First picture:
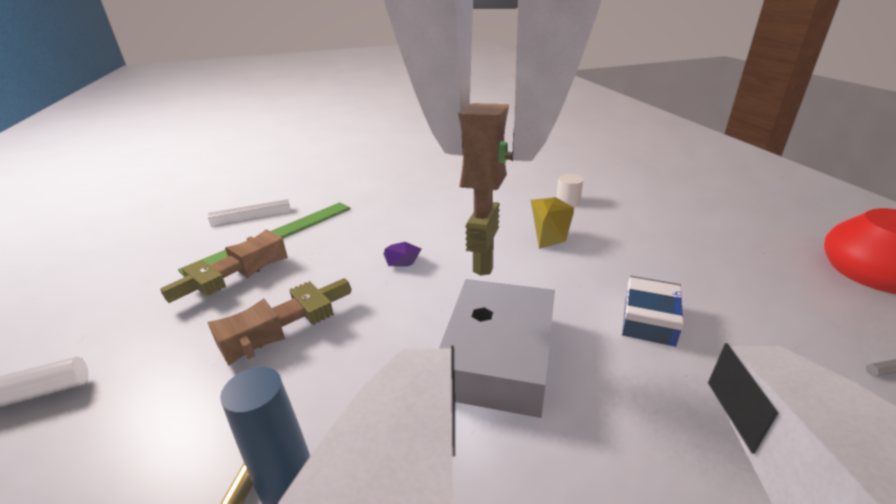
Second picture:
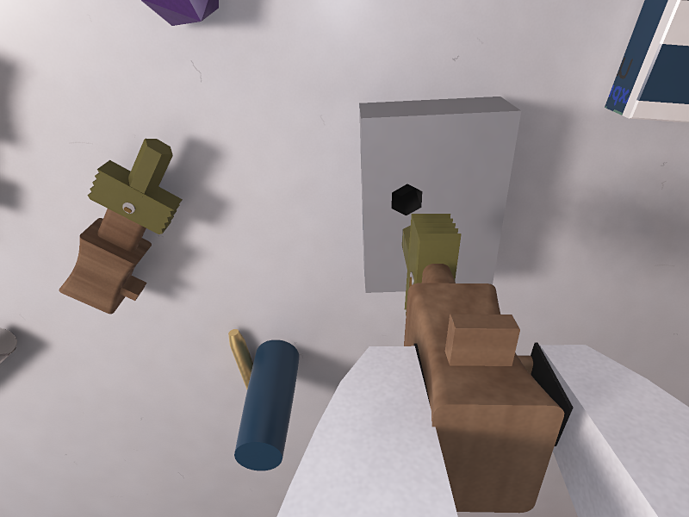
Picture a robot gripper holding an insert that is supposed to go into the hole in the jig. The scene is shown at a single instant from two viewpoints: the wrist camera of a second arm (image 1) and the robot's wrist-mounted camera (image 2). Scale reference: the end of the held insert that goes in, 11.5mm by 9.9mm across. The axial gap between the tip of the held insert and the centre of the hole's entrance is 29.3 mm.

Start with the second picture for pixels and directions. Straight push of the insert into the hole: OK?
No. Swing the insert's back end 4° to the far side, pivoting on its tip. Twist it 2° counterclockwise, as seen from its back end. Then guide it straight in.
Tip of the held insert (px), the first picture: (482,270)
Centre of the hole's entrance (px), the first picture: (482,314)
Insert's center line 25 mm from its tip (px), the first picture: (483,227)
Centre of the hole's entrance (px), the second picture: (406,200)
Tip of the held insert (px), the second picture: (417,236)
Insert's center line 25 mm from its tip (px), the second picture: (429,275)
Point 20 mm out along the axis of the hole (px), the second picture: (413,224)
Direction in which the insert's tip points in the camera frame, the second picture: [0.02, -0.47, 0.88]
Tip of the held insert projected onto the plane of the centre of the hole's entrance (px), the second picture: (406,199)
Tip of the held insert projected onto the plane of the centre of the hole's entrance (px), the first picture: (482,314)
